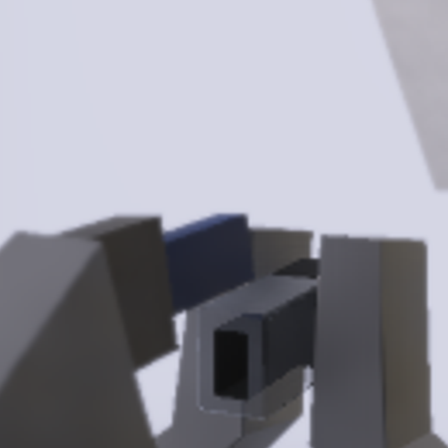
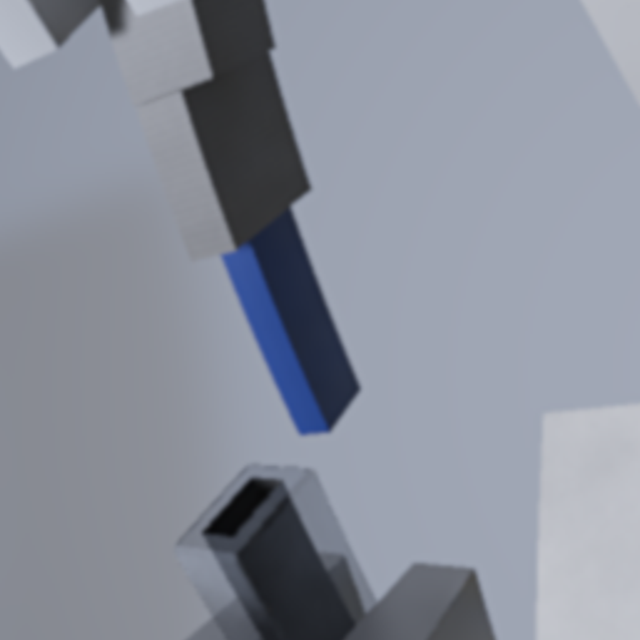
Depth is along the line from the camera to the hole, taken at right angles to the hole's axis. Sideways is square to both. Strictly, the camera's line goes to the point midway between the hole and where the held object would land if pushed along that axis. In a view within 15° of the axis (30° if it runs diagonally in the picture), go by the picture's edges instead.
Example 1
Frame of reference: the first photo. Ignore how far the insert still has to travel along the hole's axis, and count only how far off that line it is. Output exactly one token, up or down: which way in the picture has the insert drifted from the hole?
up
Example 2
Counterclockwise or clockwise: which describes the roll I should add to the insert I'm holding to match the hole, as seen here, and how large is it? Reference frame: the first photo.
Clockwise, 6.8°.
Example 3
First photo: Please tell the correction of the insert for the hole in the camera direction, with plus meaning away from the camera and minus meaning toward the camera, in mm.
+6.7 mm
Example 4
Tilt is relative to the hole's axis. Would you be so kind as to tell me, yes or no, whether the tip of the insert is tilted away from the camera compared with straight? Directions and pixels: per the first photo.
No
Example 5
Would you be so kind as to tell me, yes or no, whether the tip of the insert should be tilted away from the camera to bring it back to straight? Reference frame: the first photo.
Yes
